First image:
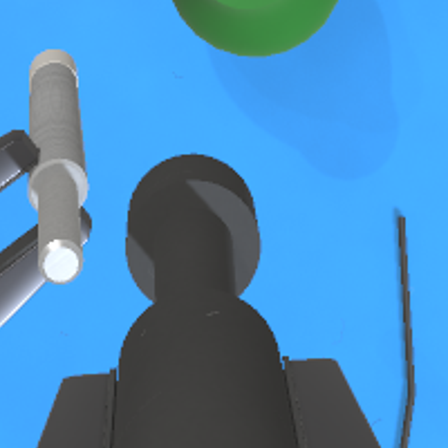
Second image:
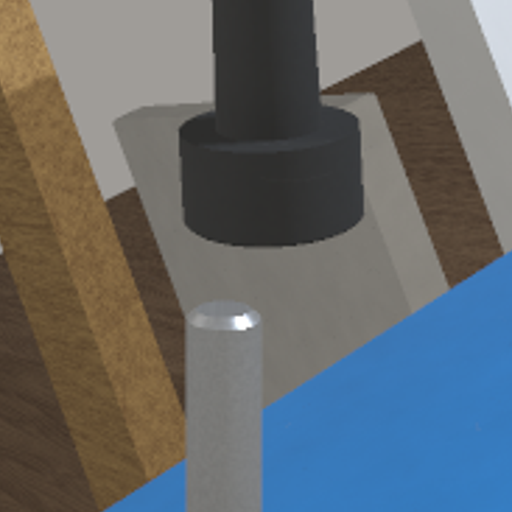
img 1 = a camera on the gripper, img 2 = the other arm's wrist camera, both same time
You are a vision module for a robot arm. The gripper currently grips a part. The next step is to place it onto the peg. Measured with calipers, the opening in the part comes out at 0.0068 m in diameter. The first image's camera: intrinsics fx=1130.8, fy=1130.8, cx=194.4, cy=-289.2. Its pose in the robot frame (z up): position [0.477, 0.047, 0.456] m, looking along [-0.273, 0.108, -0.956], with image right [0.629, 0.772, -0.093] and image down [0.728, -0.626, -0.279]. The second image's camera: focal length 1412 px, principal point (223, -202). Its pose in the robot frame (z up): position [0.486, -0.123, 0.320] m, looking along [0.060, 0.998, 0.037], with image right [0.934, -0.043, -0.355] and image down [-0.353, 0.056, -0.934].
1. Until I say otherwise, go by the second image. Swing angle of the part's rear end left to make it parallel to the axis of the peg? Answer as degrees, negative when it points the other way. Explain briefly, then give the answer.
Leading end at (273, 216)
10 mm back along its center line: (268, 116)
If it were straight, that would be at (273, 114)
The difference has a component of 5.3 px left
At about 10.05 px/mm, that's 5.3 / 10.05 = 0.5 mm
Its rear end leans asin(0.5 / 10) = 3° that way, so its leading end points right
Answer: -3
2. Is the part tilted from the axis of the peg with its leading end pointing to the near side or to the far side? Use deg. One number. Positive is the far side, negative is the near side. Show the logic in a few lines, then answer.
If it were straight, the part would be seen about 77° from end-on
It's seen about 71° from end-on
Its rear end leans 77 - 71 = 6° to the near side, so its leading end points to the far side
Answer: 6
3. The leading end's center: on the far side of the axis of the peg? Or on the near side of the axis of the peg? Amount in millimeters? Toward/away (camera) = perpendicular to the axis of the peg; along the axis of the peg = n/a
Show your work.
The second image: leading end at (273, 216), peg at (223, 309)
The first image: leading end at (191, 216), peg at (61, 264)
Let g be the gap along the axis, d the offset away from the second image's camera, and s the offset to the right in the second image
s ≈ 4.6 mm
In the second image it looks 8.7 mm out along the axis: 0.96 g + 0.29 d - 0.01 s = 8.7
In the first image it looks 18.5 mm across the axis (right is positive): 0.84 d + 0.54 s = 18.5
Solving: g = 3.4 mm, d = 19.1 mm
Answer: Far side, 19.1 mm
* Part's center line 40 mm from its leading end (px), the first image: (200, 389)
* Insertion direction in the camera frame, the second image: [0.00, 1.00, -0.06]
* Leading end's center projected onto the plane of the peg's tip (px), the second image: (273, 250)
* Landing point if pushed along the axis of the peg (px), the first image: (188, 206)
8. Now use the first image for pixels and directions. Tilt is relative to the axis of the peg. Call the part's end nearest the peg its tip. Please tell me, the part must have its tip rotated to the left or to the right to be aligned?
To the left.
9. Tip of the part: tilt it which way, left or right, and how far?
6° to the left
